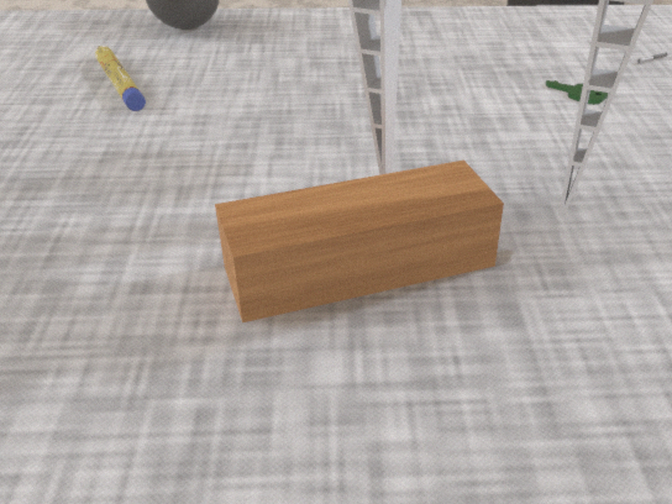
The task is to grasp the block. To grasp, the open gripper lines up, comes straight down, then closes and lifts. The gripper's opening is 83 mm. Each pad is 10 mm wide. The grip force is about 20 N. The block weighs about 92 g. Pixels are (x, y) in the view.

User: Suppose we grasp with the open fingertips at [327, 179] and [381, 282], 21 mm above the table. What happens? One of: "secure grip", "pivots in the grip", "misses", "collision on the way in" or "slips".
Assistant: secure grip
